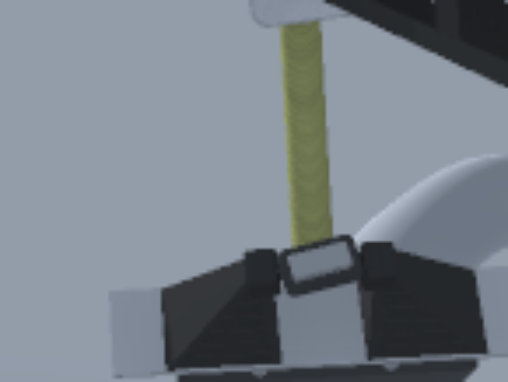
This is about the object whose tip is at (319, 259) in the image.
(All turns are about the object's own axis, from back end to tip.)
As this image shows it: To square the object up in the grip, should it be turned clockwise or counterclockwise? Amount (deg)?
10.2° clockwise
